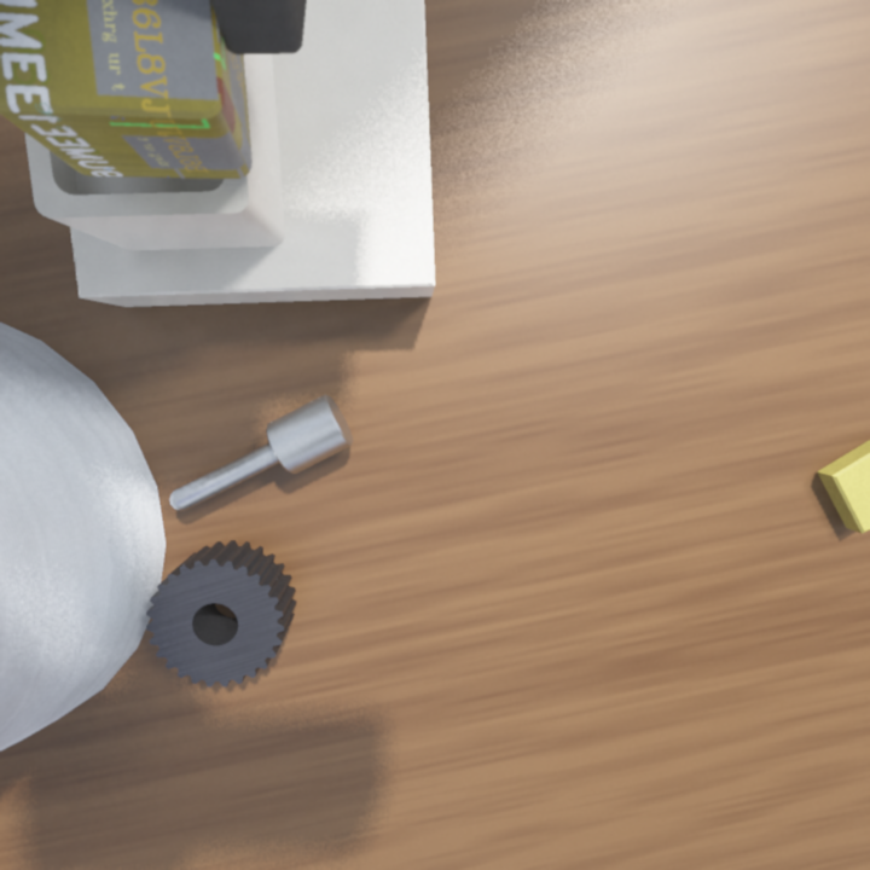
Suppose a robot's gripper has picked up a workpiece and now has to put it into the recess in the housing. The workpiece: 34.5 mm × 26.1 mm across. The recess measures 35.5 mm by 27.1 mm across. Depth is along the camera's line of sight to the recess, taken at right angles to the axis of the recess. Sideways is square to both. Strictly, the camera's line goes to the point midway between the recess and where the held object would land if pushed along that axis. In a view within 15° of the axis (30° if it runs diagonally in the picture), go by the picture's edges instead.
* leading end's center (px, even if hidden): (153, 57)
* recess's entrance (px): (128, 73)
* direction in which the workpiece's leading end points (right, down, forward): [-0.17, -0.13, 0.98]
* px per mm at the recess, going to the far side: 7.1
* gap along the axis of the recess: 3.2 mm
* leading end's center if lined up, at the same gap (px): (117, 61)
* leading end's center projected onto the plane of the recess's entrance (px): (163, 69)

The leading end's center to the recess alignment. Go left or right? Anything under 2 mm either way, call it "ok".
left

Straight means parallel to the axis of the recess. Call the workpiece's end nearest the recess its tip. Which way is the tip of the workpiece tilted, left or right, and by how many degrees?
Left, 6 degrees

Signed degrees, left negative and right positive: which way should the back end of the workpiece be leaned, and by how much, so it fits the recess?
-6°

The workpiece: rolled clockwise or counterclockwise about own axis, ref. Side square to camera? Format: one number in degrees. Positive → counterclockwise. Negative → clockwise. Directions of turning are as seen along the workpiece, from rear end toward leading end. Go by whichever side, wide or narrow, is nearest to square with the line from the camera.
-28
